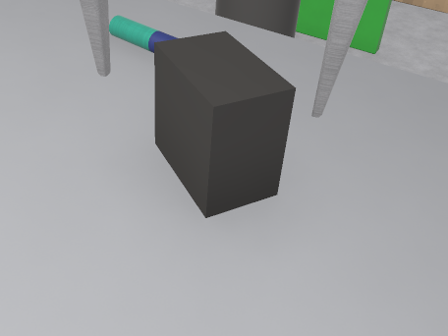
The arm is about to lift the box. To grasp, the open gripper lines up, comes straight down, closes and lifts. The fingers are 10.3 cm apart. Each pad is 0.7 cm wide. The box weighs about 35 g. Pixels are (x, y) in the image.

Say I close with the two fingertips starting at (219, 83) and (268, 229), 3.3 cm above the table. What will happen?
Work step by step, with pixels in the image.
Way in: a finger hits the box at (217, 37).
Answer: A finger hits the box on the way in.
